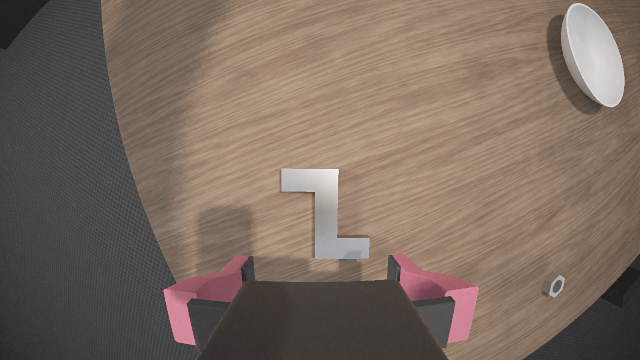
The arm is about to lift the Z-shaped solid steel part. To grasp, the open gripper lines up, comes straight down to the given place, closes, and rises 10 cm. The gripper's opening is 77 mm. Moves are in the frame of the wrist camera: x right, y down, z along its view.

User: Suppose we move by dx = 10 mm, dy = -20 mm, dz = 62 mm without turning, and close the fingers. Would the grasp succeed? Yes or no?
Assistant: No

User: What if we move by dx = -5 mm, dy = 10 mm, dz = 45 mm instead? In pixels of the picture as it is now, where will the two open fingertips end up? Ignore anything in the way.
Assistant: (262, 265) and (366, 265)

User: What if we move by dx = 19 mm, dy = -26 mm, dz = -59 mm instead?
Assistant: (265, 259) and (470, 251)

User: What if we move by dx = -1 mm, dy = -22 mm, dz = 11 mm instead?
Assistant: (255, 232) and (383, 231)

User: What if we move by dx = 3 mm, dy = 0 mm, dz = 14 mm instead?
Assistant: (264, 265) and (386, 264)
